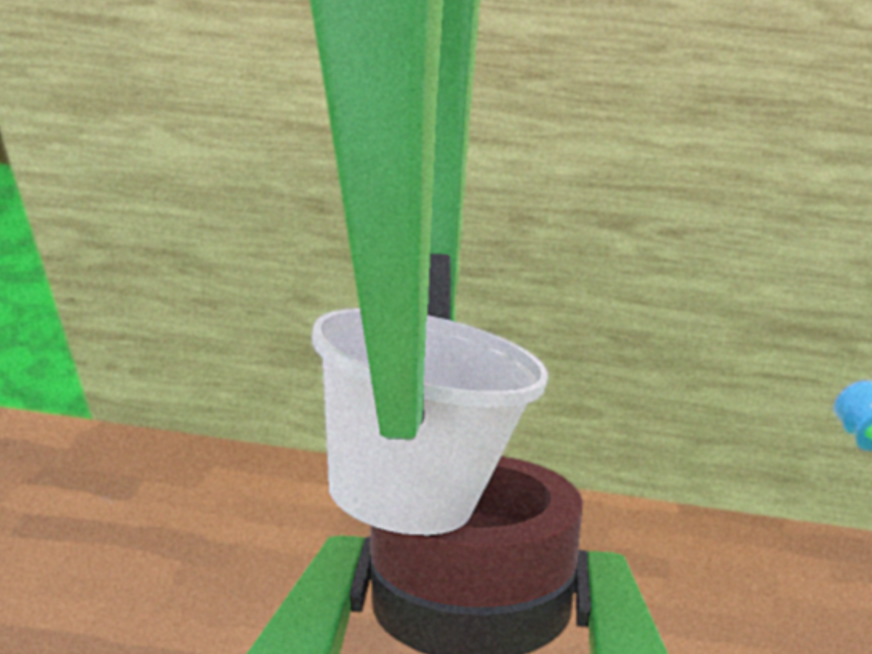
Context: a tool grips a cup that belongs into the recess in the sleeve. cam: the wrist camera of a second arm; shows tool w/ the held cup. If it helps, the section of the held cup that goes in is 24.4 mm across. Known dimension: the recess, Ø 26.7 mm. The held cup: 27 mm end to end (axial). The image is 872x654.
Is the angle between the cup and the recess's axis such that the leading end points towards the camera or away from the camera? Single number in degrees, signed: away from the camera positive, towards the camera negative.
+1

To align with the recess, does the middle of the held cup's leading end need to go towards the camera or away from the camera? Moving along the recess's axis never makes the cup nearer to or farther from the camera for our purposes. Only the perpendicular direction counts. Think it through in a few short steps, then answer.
Leading end at [401, 496], recess at [476, 493]
Gap along the axis ≈ 2.4 mm
Pushed straight in, it lands at [401, 509]
Its miss has a component of 18.1 px towards the camera
Scale that way ≈ 2.48 px/mm
Offset = 18.1 / 2.48 = 7.3 mm
Answer: away

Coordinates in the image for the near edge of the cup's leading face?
[396, 531]

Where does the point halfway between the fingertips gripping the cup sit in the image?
[424, 380]

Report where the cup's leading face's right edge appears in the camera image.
[470, 509]

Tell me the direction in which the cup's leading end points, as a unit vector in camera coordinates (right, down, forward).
[-0.23, 0.88, 0.41]

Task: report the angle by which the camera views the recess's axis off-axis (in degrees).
65 deg

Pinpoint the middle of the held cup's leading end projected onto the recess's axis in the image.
[477, 480]

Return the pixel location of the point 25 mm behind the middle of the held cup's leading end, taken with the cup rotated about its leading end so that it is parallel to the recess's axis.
[401, 353]

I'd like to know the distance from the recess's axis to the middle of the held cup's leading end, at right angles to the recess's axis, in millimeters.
15.1 mm
